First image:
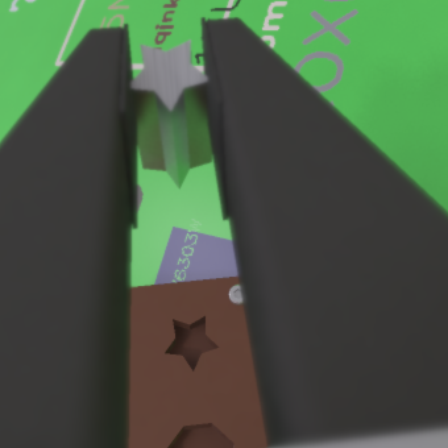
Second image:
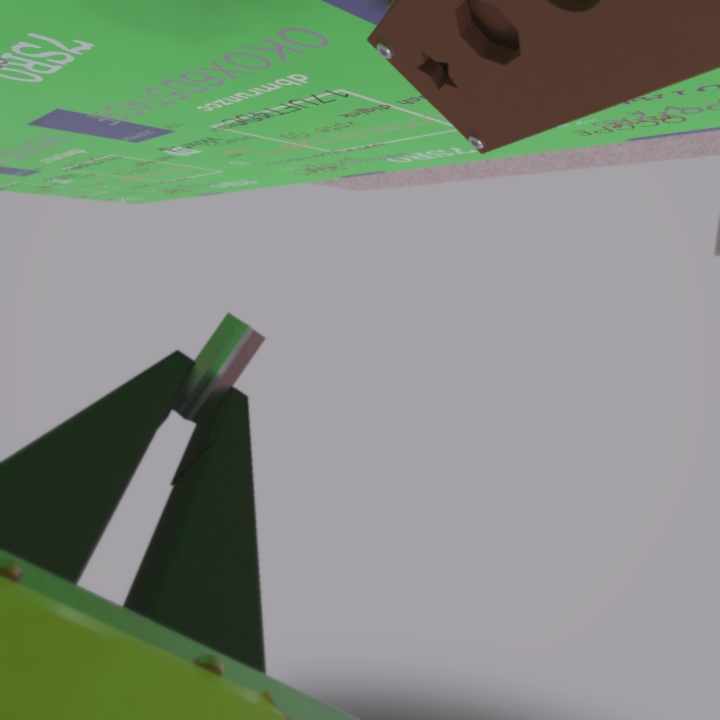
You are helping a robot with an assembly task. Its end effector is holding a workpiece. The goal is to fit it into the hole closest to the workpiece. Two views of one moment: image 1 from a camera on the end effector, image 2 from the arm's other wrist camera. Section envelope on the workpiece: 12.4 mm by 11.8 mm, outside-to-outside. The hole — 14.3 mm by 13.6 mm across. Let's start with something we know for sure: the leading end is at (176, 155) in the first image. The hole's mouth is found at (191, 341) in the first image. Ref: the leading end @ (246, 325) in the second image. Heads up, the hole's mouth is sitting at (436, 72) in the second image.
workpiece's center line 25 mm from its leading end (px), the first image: (169, 87)
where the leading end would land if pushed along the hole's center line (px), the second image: (427, 79)
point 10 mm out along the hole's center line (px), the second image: (414, 101)
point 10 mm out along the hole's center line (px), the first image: (190, 328)
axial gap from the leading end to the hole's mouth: 8.55 cm
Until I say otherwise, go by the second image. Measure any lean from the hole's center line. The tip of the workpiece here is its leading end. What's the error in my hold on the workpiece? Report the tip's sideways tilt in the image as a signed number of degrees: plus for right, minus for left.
-2°
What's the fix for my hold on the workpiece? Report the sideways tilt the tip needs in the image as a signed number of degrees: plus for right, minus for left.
2°
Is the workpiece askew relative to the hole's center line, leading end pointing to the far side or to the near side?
far side
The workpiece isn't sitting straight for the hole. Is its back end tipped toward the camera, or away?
Toward
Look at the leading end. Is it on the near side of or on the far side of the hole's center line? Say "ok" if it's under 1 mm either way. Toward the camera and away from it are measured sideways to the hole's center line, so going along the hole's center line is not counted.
far side
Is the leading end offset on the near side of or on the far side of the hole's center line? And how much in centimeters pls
far side, 0.63 cm
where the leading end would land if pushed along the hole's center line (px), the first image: (188, 316)
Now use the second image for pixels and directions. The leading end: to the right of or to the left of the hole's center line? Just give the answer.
left
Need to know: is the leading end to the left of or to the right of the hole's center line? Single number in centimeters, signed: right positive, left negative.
-0.08
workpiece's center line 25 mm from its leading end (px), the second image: (193, 400)
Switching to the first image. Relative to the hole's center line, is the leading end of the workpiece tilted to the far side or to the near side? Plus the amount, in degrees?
far side, 6°
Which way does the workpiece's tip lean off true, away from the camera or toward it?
Away
